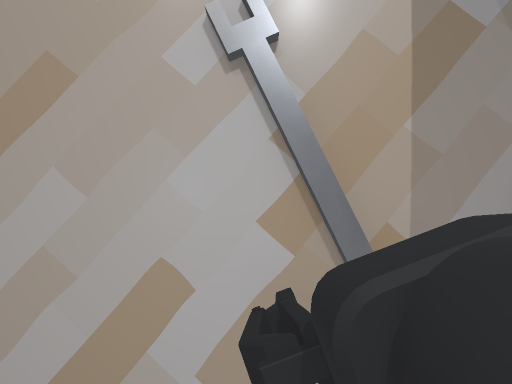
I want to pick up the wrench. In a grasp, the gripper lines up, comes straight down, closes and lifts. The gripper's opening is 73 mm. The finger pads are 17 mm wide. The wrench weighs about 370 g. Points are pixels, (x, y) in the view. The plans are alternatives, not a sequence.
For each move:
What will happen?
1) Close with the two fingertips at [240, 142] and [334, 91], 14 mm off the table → The fingers miss it, and close on air.
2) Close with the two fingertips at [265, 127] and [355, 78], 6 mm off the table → It's held firmly, and lifts cleanly.
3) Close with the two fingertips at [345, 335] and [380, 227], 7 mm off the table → A finger catches its edge, and pushes it aside.
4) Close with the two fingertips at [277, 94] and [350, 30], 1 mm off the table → A finger hits the wrench on the way in.
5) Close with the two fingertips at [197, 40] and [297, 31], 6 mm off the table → It swings in the fingers, since they grip too far from its center of mass.
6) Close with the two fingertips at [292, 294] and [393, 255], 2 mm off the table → It swings in the fingers, since they grip too far from its center of mass.
